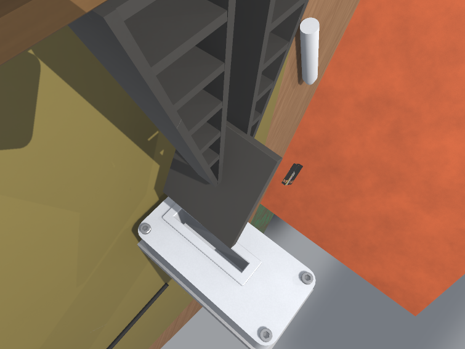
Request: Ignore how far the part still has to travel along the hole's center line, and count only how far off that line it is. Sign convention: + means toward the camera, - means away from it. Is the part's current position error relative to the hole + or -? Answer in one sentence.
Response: The error is -.
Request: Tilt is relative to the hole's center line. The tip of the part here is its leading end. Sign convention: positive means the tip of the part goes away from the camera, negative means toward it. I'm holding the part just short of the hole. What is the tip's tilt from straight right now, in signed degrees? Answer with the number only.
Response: -17.2
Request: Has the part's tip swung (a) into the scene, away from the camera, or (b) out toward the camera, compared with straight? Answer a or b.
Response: b
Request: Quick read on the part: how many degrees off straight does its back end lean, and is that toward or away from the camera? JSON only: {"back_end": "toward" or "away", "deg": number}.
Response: {"back_end": "away", "deg": 17.2}
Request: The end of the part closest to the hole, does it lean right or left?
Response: It leans left.
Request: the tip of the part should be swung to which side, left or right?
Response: right
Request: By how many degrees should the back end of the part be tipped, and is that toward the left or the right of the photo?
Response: 23.5°, toward the left.
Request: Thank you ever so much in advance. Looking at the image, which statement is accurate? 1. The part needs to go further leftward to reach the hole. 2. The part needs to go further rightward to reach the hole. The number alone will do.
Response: 2
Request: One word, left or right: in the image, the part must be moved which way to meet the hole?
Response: right
